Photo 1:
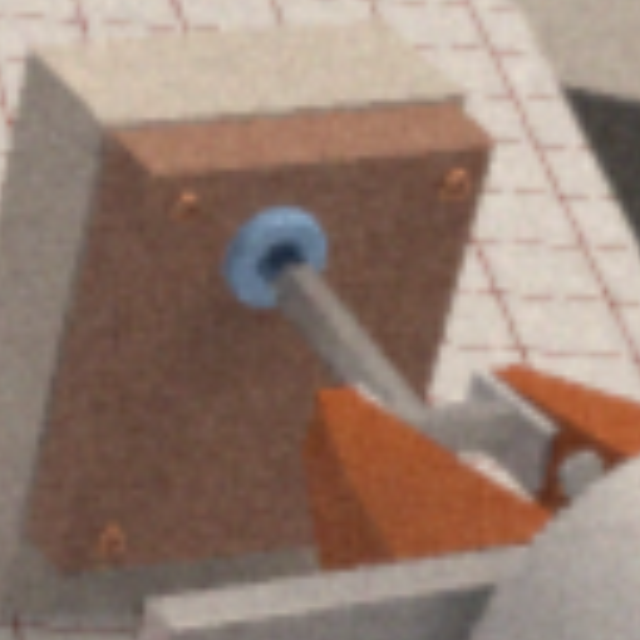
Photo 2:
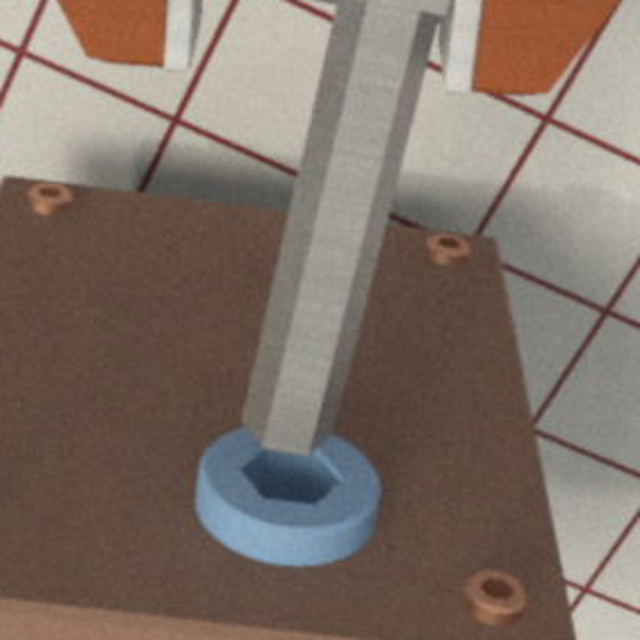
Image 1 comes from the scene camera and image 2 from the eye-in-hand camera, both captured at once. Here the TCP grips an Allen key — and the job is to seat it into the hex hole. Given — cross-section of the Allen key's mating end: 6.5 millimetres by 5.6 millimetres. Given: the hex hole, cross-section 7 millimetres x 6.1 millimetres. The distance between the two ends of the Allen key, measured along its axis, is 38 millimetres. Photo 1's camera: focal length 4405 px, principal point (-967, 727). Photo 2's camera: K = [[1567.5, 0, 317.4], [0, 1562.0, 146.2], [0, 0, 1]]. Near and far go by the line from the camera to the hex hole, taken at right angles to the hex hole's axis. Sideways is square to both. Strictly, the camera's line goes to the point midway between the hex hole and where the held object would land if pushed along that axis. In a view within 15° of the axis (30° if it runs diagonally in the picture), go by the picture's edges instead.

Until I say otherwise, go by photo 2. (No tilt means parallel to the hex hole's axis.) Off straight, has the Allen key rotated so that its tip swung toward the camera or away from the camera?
Toward the camera
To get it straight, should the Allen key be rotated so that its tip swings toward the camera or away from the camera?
Away from the camera
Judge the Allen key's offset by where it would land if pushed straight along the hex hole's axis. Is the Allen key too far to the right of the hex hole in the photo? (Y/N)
N
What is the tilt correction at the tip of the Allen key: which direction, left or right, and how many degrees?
Right, 4.1°
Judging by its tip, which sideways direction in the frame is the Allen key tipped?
Left
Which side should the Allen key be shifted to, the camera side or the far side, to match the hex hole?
The camera side, 1.5 mm.
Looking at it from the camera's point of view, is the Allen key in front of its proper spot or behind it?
behind
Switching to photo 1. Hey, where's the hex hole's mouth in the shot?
(281, 264)
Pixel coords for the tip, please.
(291, 282)
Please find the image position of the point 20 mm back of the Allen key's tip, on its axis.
(357, 366)
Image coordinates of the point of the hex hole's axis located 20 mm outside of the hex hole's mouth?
(358, 342)
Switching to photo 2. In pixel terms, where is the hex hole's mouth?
(290, 472)
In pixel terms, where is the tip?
(285, 433)
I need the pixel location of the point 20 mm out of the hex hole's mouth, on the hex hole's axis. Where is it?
(330, 222)
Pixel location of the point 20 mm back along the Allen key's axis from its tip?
(346, 182)
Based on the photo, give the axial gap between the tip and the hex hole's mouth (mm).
2.1
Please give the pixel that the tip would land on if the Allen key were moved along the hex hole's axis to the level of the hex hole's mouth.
(281, 458)
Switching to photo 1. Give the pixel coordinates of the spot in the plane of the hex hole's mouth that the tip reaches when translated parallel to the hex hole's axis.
(283, 274)
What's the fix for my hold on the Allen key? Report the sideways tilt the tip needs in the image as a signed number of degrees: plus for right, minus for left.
-3.8°
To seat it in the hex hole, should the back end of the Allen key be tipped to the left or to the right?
right
